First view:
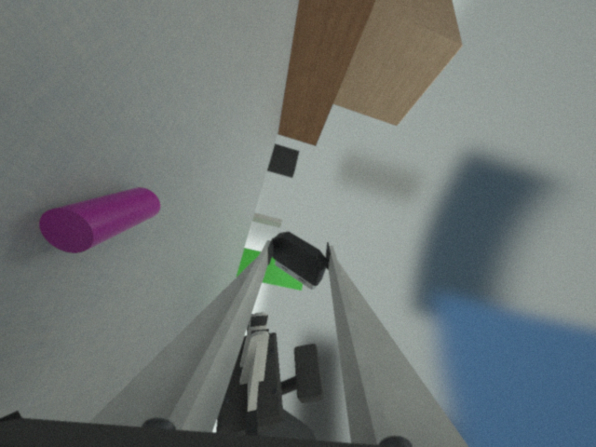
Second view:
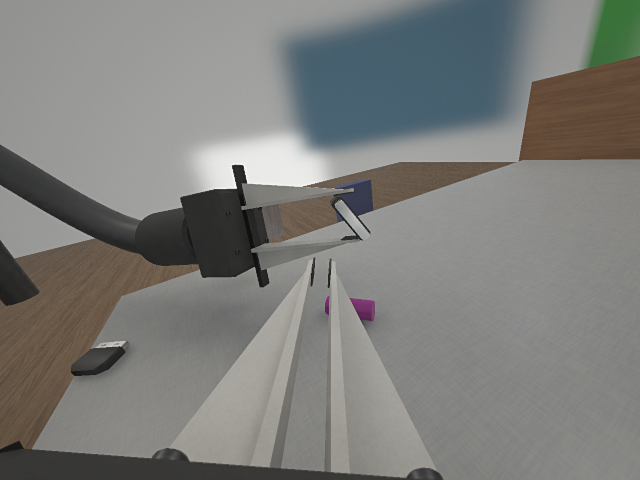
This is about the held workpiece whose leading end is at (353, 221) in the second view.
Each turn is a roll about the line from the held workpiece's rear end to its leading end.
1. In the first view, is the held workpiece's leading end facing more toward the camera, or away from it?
away

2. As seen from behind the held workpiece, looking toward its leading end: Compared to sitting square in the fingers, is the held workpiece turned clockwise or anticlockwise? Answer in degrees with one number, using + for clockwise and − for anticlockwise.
31.0
